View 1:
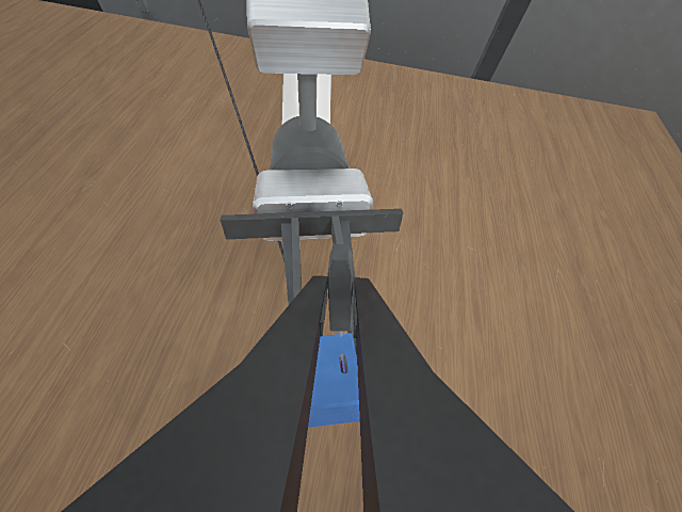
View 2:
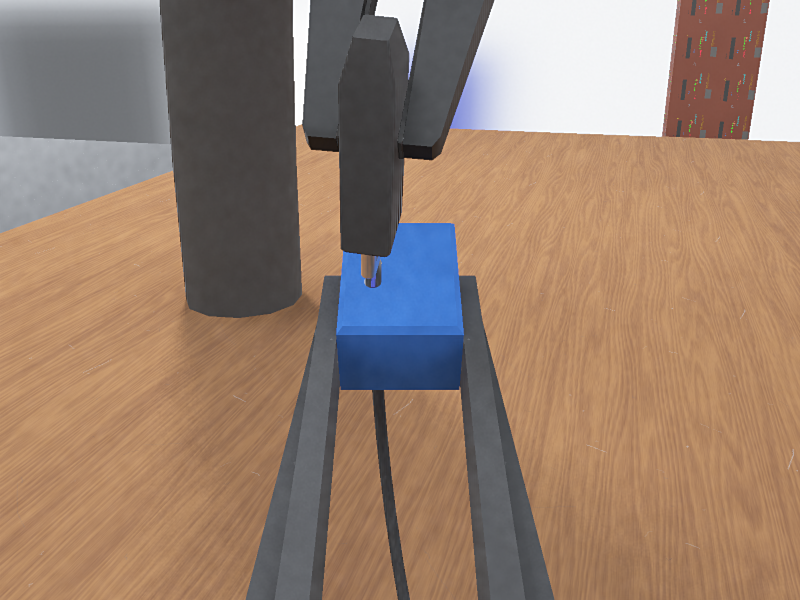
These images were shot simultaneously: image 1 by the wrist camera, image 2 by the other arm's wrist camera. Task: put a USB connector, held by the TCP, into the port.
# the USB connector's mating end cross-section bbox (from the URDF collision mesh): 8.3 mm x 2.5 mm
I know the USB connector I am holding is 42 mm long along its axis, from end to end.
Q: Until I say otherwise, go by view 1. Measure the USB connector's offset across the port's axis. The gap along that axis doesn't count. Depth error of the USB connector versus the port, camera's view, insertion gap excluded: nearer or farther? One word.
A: farther
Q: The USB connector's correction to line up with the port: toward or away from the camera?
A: Toward
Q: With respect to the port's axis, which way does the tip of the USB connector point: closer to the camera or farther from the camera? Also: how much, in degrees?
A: Farther, 2 degrees
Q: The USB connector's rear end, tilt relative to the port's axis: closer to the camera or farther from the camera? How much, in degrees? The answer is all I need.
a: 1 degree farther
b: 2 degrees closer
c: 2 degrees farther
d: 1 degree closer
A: b
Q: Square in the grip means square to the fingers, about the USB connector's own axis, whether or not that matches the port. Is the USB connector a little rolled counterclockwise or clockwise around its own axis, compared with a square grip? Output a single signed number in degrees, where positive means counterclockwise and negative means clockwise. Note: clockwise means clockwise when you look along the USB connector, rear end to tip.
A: 0
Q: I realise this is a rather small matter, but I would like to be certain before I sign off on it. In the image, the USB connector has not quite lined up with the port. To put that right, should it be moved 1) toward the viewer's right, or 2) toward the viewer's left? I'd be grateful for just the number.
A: 1
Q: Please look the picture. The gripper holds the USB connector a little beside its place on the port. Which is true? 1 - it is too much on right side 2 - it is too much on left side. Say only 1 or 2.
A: 2
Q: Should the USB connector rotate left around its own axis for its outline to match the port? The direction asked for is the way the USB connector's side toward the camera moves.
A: No
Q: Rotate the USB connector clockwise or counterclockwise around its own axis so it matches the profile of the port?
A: Counterclockwise
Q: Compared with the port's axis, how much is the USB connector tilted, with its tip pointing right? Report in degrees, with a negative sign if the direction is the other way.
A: 2
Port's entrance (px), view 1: (343, 363)
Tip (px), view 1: (340, 328)
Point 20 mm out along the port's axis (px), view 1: (345, 334)
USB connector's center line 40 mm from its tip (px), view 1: (340, 256)
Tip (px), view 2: (371, 264)
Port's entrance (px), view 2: (373, 272)
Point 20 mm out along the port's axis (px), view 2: (370, 185)
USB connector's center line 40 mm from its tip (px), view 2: (375, 41)
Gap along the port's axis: 10.4 mm
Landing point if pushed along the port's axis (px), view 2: (372, 308)
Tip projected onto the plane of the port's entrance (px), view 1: (339, 343)
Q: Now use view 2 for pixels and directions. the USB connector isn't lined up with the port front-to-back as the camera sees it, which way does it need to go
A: back, away from the camera
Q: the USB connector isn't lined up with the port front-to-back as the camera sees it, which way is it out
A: forward, toward the camera
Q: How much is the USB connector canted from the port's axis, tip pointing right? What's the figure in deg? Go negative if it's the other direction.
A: -2
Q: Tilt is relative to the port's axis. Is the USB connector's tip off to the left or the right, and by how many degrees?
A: The left, 2°
